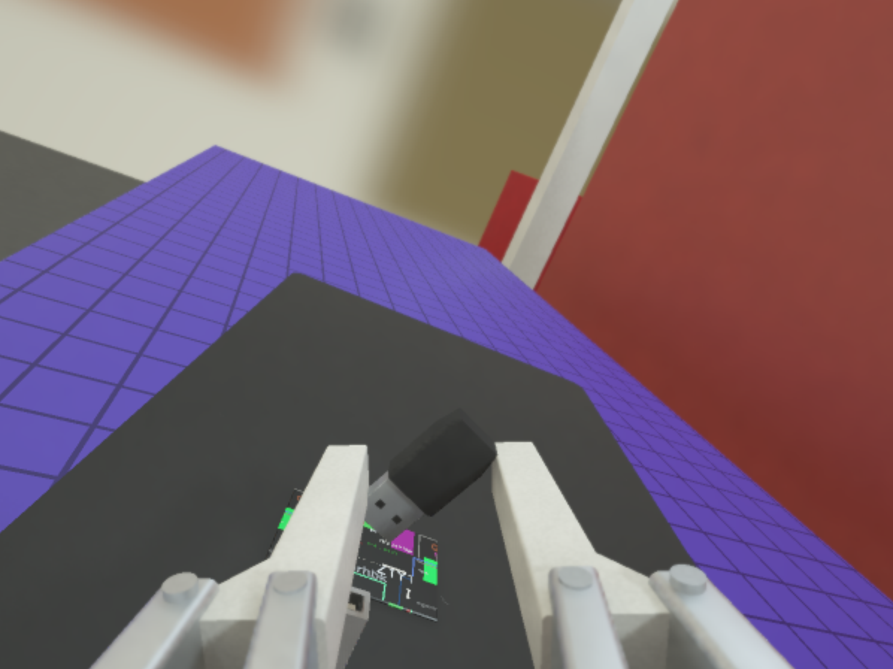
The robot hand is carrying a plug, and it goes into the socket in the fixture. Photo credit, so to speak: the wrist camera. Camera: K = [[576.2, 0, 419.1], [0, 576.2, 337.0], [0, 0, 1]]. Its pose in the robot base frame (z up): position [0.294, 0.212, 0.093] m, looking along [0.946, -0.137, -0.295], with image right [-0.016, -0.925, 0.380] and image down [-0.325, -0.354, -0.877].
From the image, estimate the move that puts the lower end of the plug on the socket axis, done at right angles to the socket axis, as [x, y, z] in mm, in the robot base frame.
[-8.3, 1.9, 0.0]
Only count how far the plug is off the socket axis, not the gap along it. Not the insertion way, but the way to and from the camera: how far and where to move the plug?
8.5 mm closer to the camera
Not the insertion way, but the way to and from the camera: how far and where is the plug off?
8.5 mm too far from the camera
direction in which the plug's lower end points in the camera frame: [-0.73, 0.66, 0.19]
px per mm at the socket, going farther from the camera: 3.3
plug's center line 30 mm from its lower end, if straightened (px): [421, 411]
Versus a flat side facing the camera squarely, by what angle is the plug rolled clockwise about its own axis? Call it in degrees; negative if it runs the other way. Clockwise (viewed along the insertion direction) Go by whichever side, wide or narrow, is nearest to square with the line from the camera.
-21
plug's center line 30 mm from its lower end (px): [468, 439]
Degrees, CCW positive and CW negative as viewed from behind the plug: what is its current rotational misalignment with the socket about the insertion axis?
-4°
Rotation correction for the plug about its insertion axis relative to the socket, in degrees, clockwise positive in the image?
-4
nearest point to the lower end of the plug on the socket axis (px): [360, 543]
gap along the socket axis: 15.3 mm
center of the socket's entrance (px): [336, 595]
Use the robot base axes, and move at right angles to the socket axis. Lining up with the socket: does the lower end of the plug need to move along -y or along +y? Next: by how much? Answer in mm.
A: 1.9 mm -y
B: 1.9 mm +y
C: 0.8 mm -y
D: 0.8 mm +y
B
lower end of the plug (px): [371, 521]
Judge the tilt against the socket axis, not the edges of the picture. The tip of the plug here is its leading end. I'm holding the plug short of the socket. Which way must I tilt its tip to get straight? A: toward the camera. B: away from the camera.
B
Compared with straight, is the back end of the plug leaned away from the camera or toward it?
Away from the camera
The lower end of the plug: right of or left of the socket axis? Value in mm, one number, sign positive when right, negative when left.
0.2
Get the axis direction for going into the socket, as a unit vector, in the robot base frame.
[0.00, 0.00, -1.00]
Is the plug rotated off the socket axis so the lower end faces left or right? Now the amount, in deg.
left, 24°
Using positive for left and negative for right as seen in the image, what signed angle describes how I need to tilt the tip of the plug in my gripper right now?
-24°
